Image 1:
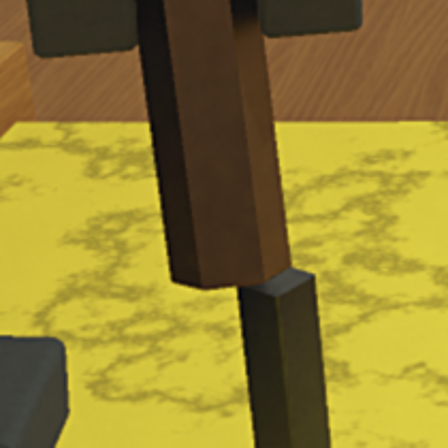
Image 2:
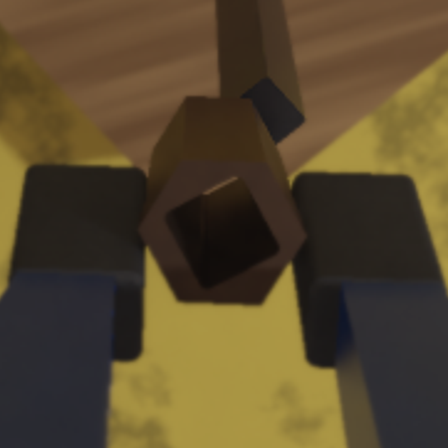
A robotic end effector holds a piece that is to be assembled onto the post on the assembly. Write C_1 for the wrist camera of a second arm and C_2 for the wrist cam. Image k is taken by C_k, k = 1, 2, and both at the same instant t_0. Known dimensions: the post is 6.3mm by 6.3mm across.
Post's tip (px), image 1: [275, 278]
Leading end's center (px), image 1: [231, 276]
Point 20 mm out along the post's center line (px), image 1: [256, 102]
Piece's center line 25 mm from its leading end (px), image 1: [200, 38]
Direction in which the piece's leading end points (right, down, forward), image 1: [0.11, 0.98, 0.18]
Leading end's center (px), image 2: [216, 151]
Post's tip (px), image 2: [263, 117]
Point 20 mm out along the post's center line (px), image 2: [271, 191]
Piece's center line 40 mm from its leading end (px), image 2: [221, 228]
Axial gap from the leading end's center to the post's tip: 0.23 cm
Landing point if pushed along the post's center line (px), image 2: [216, 143]
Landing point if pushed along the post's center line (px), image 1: [234, 296]

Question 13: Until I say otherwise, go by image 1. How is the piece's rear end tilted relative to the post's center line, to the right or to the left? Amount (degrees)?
Left, 1 deg

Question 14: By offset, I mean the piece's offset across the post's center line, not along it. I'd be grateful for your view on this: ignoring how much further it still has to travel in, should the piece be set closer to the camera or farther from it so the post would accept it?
farther

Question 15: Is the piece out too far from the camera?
No

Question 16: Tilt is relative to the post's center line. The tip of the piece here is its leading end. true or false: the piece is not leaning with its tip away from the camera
true

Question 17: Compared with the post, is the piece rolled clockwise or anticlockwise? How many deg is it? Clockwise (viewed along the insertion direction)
Clockwise, 13 deg

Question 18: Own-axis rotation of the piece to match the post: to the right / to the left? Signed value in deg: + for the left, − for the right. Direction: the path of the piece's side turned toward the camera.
-13
